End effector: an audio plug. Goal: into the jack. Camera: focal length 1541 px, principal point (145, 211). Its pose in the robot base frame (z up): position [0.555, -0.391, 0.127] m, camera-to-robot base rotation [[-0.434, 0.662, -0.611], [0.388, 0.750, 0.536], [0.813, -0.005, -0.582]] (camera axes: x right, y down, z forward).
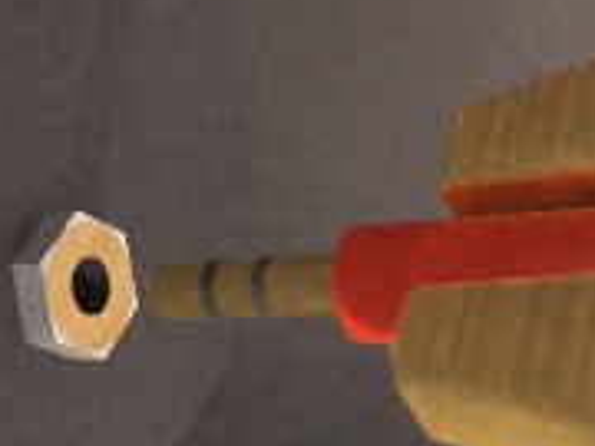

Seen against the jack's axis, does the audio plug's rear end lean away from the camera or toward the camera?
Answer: Away
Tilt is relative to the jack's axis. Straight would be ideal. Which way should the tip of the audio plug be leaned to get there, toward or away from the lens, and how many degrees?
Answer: Away from the lens, 3°
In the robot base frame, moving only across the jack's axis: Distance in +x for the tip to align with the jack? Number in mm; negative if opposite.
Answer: 0
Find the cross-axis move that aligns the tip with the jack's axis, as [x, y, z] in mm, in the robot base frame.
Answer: [-0.1, -0.6, -0.1]
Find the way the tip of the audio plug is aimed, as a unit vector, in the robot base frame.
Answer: [0.05, 0.04, -1.00]
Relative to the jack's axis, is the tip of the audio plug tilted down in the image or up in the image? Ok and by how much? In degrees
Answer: 0°
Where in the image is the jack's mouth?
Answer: (90, 285)
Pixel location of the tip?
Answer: (158, 291)
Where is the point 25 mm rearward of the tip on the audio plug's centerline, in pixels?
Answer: (548, 275)
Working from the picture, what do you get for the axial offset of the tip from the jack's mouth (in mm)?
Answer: 5 mm
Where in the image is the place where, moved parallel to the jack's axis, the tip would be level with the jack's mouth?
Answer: (95, 293)
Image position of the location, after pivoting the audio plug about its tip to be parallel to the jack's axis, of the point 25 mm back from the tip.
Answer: (537, 276)
